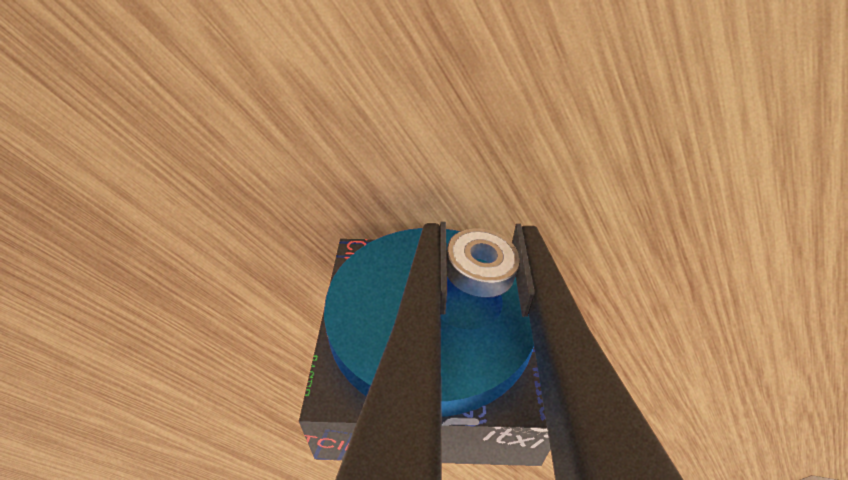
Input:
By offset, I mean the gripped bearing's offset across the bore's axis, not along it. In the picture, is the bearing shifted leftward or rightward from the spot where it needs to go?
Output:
It's shifted rightward.
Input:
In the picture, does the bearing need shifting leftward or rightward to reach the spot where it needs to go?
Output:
It needs shifting leftward.
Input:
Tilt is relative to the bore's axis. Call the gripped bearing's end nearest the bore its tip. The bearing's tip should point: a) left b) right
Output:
b
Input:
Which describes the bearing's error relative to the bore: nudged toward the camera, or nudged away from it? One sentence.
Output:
It's nudged away from the camera.
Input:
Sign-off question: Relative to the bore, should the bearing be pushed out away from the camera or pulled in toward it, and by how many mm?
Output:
In toward the camera, 3 mm
